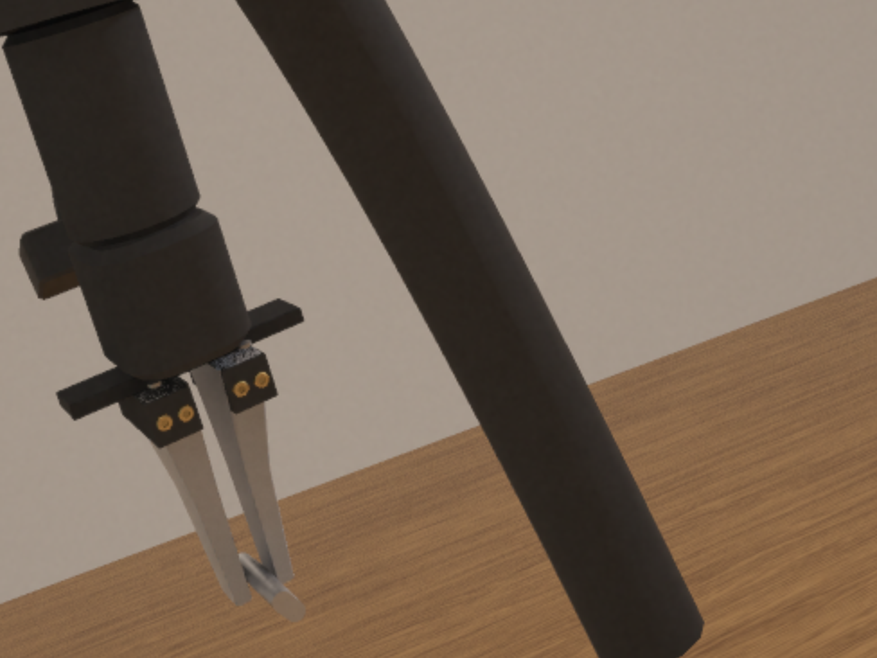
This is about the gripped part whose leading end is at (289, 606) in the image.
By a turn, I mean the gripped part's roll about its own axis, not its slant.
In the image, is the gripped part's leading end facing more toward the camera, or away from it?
Toward
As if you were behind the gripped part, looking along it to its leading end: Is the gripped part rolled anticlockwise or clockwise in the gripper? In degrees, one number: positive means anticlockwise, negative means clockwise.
-31
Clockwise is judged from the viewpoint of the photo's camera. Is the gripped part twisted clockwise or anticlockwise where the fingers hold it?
Anticlockwise
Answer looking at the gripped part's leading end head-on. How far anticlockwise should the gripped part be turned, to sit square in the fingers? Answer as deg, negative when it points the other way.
-31
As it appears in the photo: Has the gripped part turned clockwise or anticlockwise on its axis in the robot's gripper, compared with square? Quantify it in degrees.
31° anticlockwise
